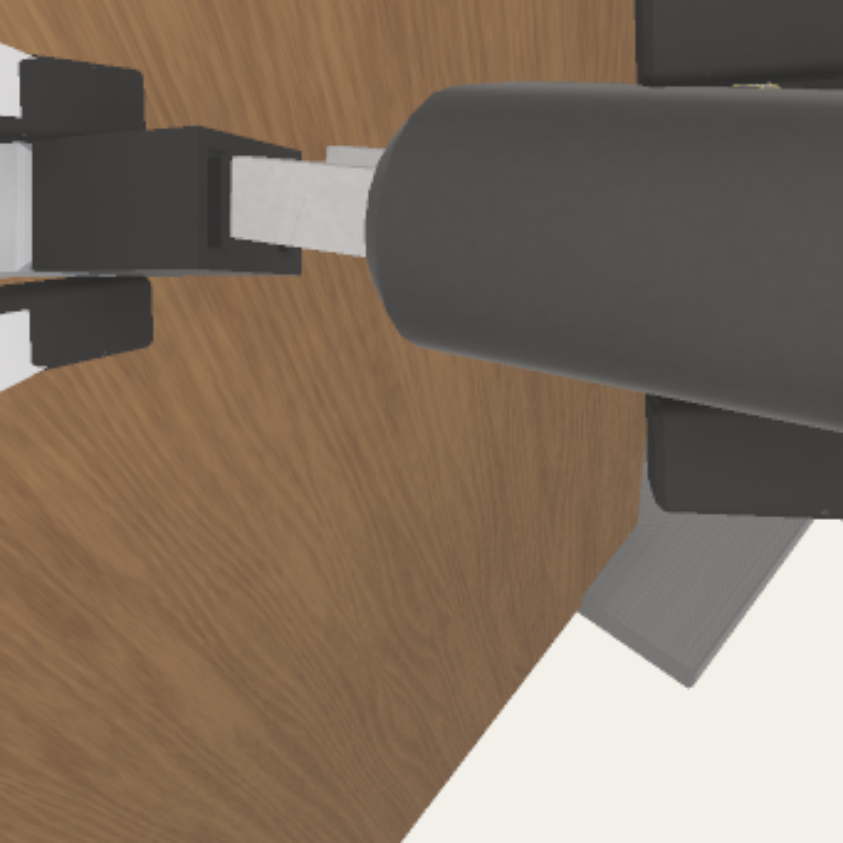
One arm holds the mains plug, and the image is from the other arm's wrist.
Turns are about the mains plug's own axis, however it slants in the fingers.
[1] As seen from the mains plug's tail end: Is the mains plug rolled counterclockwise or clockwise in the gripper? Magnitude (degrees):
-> 3.6 deg counterclockwise

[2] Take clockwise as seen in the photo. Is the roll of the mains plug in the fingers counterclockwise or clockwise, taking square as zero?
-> Counterclockwise

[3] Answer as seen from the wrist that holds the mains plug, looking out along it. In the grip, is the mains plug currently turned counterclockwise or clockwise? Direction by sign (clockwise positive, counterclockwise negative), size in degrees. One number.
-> -3.6

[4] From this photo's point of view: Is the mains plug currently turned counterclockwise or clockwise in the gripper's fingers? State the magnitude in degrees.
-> 3.6 deg counterclockwise
